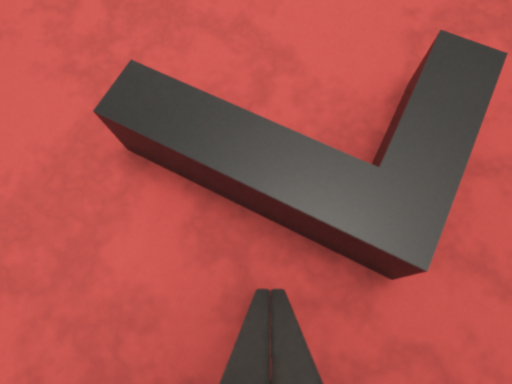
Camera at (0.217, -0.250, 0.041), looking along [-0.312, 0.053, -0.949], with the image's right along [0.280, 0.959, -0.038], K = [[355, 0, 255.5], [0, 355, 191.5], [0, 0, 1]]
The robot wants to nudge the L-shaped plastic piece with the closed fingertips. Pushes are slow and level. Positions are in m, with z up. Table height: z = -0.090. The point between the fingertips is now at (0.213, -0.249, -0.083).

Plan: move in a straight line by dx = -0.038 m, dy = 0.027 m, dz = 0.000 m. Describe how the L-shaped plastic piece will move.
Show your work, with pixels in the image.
The push goes from (270, 297) to (308, 173).
In the image, it goes mostly up.
The center of mass is at (318, 156). Projected to the push's height, it's at (315, 165).
The push's line passes through the center of mass.
Pushing up, through the center of mass, slides it with almost no turn.
Answer: It slides along with almost no turn.

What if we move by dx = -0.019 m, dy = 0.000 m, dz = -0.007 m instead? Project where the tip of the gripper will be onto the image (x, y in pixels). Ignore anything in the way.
(255, 246)
